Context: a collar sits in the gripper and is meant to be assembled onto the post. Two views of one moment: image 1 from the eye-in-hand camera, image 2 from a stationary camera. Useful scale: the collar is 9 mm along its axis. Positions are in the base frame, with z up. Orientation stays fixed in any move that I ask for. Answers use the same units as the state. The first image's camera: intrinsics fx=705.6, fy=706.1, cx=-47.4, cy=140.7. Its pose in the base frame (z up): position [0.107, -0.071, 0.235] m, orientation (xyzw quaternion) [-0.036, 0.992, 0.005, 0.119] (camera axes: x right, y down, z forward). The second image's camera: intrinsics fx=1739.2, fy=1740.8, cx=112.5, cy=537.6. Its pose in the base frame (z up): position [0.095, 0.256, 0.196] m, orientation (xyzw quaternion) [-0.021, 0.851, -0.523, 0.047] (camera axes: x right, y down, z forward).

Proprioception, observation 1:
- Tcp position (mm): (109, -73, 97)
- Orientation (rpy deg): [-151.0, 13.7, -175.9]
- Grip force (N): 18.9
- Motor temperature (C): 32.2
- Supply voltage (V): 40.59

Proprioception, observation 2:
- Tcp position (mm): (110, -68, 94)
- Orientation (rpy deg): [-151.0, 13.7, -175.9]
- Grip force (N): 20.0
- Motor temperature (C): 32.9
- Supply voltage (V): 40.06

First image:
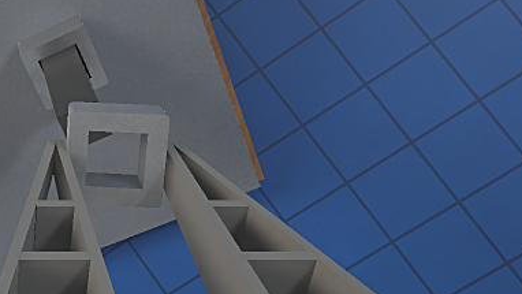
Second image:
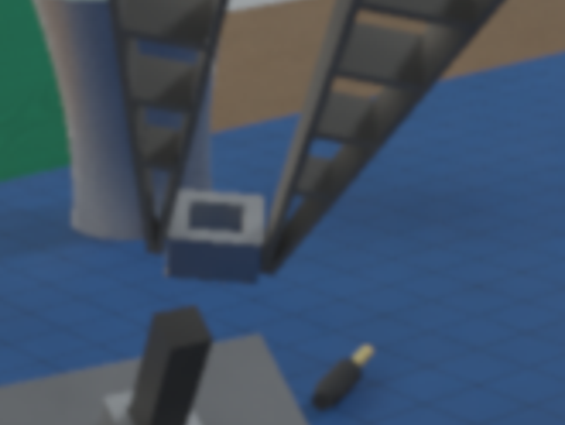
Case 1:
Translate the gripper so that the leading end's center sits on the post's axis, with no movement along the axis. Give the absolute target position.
(112, -64, 93)
